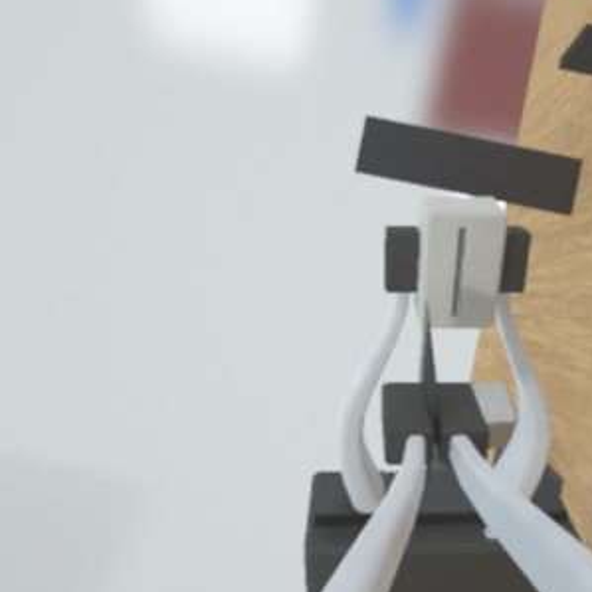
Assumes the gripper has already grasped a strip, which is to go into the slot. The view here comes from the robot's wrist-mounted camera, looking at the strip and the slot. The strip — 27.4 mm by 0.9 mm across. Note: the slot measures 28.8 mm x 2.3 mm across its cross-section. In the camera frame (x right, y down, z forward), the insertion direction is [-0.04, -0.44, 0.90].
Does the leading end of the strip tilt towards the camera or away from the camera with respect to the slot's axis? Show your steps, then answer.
Leading end at [422, 341]
20 mm back along its center line: [427, 392]
If it were straight, that would be at [432, 386]
The difference has a component of 5.4 px away from the camera
At about 3.33 px/mm, that's 5.4 / 3.33 = 1.6 mm
Its tail end leans asin(1.6 / 20) = 5° that way, so its leading end points towards the camera
Final answer: towards

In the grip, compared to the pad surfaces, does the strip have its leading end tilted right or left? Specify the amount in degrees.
3° right

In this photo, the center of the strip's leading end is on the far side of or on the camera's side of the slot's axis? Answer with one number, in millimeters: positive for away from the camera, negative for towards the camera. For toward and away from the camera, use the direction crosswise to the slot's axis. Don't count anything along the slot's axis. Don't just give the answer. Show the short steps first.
Leading end at [422, 341], slot at [459, 275]
Gap along the axis ≈ 15.5 mm
Pushed straight in, it lands at [417, 314]
Its miss has a component of 25.6 px away from the camera
Scale that way ≈ 2.94 px/mm
Offset = 25.6 / 2.94 = 8.7 mm
Final answer: 8.7
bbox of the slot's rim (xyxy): [451, 228, 467, 317]
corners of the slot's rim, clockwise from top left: [459, 228], [467, 228], [458, 317], [451, 317]
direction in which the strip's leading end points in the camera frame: [0.01, -0.53, 0.85]
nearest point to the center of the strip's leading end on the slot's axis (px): [469, 299]
